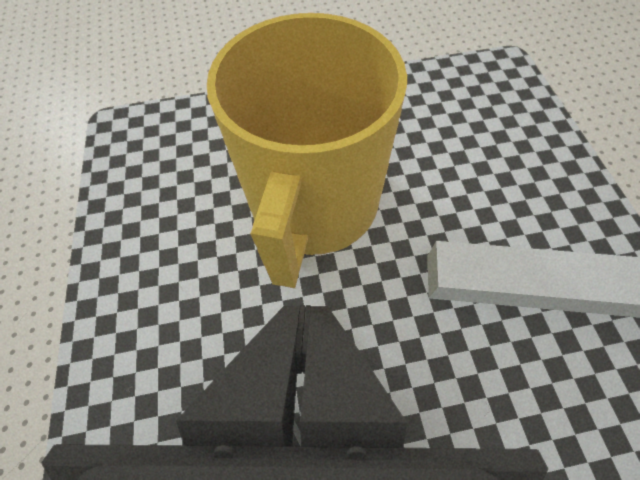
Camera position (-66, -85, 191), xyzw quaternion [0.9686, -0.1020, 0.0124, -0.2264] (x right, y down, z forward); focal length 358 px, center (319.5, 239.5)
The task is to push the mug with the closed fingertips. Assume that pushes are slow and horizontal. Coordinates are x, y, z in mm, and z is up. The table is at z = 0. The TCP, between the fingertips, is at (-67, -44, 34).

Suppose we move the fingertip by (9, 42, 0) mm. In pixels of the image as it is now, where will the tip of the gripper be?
(308, 228)

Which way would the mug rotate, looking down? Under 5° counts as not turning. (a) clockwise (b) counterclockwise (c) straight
c
